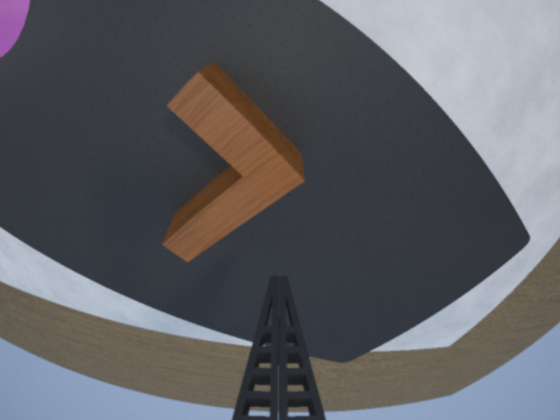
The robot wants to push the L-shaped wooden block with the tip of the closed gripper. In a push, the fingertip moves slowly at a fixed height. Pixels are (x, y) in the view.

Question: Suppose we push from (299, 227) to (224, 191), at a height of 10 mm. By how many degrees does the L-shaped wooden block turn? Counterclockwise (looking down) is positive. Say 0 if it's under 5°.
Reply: -19
